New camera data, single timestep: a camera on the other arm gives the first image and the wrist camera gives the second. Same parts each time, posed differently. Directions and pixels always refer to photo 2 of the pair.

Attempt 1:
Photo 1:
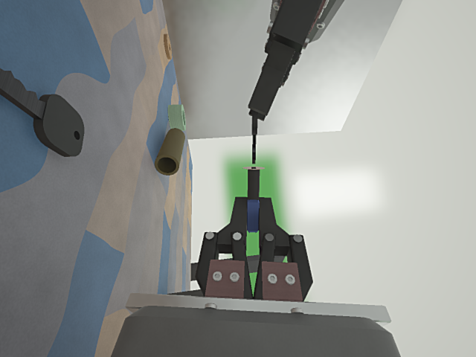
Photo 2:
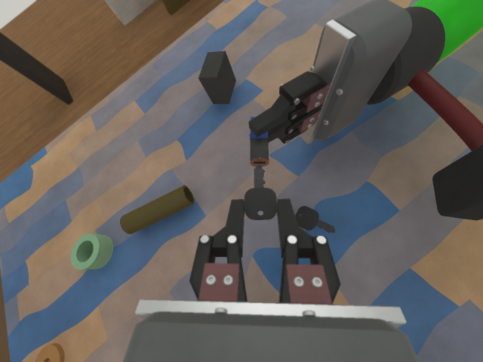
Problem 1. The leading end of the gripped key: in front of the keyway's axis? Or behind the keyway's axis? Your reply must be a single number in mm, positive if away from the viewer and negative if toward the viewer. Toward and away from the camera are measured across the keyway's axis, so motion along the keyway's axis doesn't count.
0
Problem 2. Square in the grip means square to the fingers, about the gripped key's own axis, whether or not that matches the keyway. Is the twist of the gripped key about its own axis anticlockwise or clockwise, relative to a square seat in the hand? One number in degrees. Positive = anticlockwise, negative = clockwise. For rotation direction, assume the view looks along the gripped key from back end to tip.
0
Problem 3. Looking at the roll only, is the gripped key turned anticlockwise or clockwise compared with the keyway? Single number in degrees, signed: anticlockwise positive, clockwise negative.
0
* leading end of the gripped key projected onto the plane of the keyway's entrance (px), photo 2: (259, 162)
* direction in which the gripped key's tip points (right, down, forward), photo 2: [0.02, -0.91, 0.40]

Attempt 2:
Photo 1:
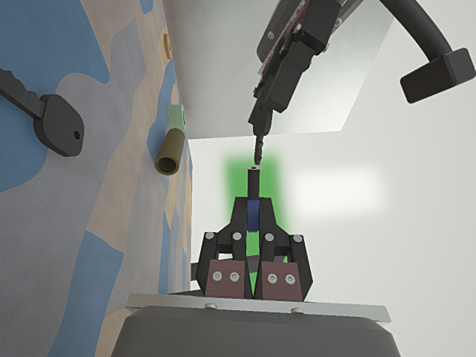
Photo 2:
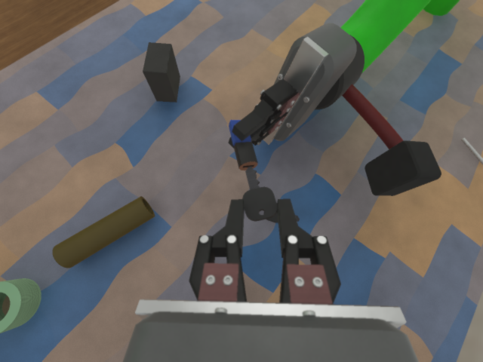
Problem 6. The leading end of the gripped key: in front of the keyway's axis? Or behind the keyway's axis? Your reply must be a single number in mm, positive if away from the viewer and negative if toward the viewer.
-2
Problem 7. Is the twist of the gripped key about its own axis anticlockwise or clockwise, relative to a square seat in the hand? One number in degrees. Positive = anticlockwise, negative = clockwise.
3
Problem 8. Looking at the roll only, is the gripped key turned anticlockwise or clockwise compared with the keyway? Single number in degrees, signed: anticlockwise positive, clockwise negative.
20
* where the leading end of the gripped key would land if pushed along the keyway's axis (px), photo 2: (249, 164)
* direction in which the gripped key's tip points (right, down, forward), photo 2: [-0.21, -0.88, 0.43]

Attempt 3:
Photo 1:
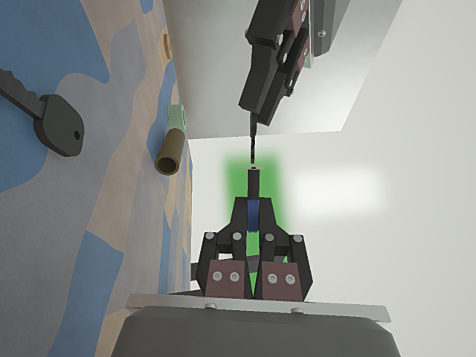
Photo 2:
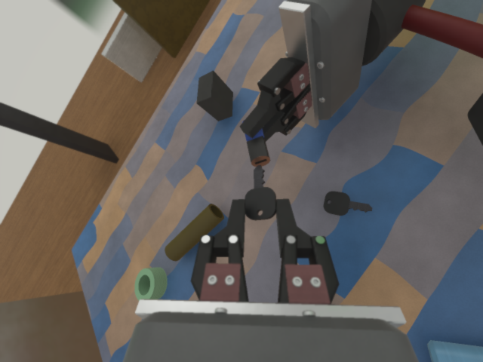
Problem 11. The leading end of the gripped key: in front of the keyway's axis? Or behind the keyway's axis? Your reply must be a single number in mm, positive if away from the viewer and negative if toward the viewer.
1
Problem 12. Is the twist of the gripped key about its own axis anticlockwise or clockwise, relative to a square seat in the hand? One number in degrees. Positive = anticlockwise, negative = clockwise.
20
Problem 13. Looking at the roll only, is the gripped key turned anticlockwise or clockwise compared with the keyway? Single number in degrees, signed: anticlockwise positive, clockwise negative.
3
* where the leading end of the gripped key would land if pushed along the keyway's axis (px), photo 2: (258, 162)
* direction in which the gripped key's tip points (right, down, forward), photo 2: [0.02, -0.91, 0.40]
